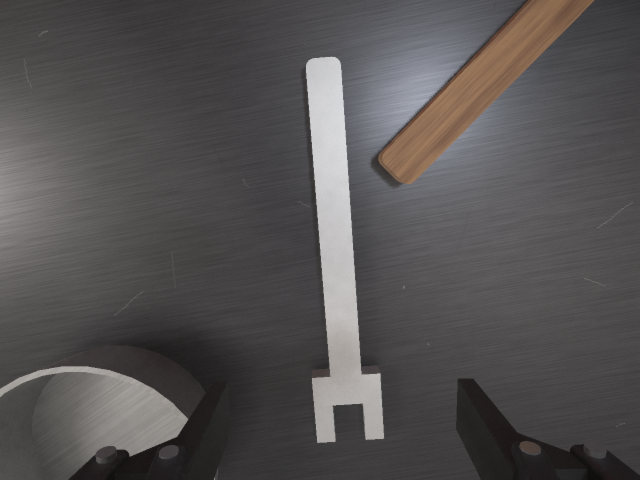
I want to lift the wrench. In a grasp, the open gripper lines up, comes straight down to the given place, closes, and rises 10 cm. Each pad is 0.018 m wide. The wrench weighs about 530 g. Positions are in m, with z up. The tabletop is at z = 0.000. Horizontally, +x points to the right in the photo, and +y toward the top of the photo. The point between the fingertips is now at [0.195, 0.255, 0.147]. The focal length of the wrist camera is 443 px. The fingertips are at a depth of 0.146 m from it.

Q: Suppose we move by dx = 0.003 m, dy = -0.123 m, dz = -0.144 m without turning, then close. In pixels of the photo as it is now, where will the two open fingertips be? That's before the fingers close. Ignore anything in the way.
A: [284, 458] and [392, 456]

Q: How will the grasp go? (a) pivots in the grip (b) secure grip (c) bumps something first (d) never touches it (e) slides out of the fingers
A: d

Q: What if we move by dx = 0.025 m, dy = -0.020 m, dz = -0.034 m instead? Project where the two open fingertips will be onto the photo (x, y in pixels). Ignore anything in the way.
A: [308, 408] and [490, 406]

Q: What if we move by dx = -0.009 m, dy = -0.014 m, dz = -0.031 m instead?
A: [225, 398] and [410, 395]
